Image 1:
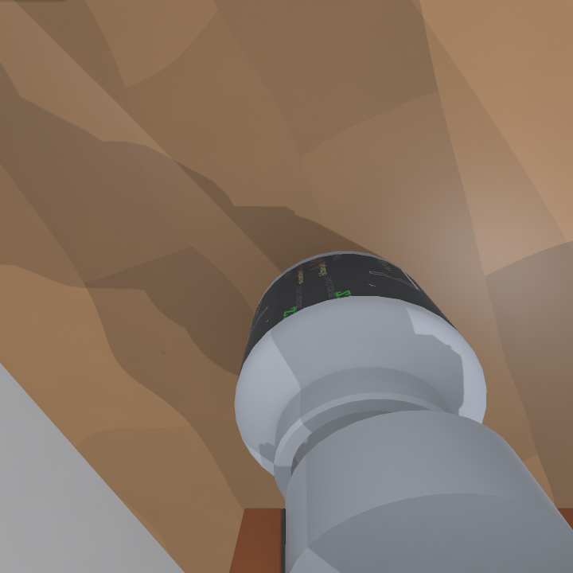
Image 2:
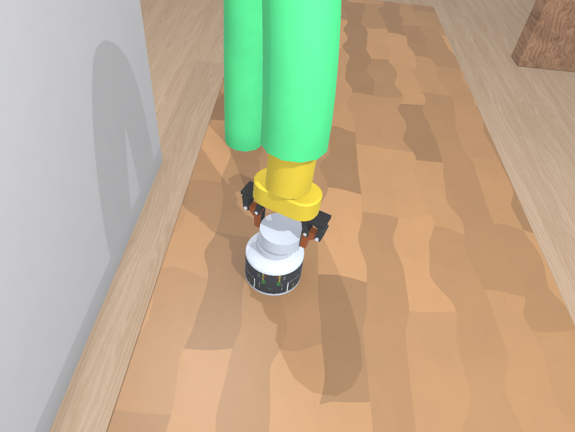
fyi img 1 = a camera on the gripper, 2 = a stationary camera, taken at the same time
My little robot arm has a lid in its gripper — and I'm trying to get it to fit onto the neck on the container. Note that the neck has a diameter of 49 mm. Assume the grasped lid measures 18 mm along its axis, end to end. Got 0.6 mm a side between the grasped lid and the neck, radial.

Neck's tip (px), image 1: (371, 474)
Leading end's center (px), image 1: (401, 499)
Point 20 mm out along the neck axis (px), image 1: (392, 566)
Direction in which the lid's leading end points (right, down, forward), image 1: [0.00, -0.39, 0.92]
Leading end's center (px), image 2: (280, 238)
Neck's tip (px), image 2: (276, 239)
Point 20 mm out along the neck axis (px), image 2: (277, 228)
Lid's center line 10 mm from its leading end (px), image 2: (281, 232)
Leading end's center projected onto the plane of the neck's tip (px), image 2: (280, 241)
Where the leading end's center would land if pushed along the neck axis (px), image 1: (394, 474)
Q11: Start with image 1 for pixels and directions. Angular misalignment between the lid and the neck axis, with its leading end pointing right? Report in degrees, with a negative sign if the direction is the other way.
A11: -2
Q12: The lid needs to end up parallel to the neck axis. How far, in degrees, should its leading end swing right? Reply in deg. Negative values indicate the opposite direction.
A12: 2
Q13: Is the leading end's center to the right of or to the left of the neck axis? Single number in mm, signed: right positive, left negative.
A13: 5.3
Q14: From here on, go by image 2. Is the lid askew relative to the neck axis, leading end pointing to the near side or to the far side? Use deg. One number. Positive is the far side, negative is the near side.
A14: 1
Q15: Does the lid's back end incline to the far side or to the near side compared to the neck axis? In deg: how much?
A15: Near side, 1°
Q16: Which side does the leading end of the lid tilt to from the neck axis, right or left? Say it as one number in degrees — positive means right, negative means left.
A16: -1
